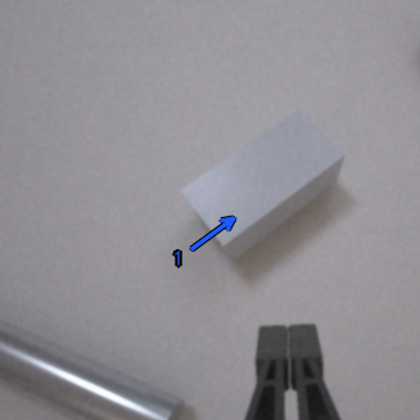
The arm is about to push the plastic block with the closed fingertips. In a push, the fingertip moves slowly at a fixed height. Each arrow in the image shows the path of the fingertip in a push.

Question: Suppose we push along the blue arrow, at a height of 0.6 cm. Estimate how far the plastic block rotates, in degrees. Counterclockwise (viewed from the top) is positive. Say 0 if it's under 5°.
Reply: 0

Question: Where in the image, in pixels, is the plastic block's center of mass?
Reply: (265, 185)

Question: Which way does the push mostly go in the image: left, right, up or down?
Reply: right

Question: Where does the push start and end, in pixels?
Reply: From (192, 248) to (233, 218)
